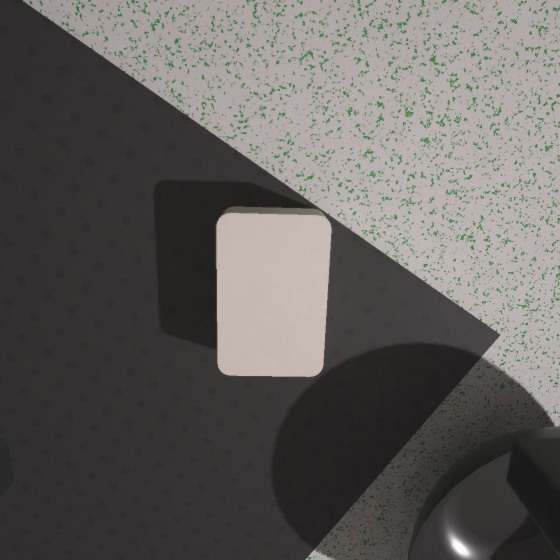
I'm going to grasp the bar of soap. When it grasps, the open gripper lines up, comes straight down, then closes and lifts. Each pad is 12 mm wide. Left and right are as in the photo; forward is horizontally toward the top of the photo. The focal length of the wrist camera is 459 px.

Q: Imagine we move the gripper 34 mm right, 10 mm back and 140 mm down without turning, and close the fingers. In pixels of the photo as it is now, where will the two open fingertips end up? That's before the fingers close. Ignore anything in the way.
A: [234, 293] and [433, 296]

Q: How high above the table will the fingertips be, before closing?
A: 1 mm

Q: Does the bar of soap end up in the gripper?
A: No.

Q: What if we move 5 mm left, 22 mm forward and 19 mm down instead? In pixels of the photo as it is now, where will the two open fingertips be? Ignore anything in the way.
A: [20, 323] and [458, 328]

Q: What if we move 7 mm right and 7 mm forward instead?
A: [46, 426] and [547, 427]

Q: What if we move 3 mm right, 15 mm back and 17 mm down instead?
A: [74, 466] and [477, 466]

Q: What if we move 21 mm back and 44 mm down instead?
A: [101, 422] and [427, 423]

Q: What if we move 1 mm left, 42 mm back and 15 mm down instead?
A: [65, 557] and [451, 555]

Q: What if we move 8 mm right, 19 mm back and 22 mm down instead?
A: [103, 466] and [487, 466]
